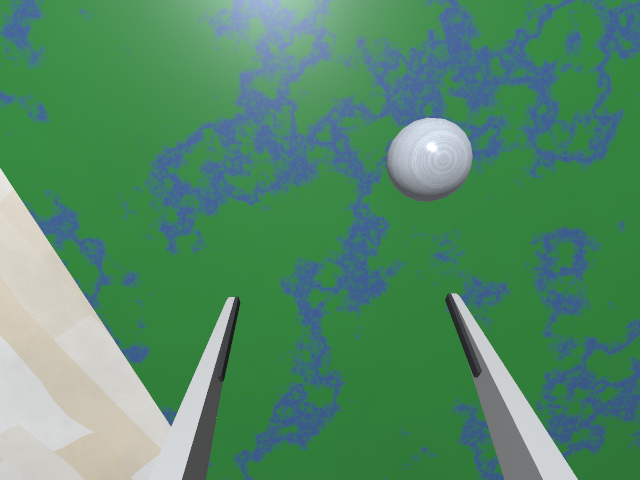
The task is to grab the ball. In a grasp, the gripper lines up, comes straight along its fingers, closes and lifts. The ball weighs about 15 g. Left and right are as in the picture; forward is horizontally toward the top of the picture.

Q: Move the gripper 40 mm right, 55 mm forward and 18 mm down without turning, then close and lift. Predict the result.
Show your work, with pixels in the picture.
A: Open fingertips: (333, 166) and (529, 163)
Their height above the table: 21 mm
Way in: clear.
The fingers overlap it by 15 mm from their tips.
Width at the pads: 34 mm
Once gripped, the pads press on it about 10° from head-on.
Weight: about 15 g
Center of mass: (427, 160)
The pads can hold that.
Answer: It's held firmly, and lifts cleanly.
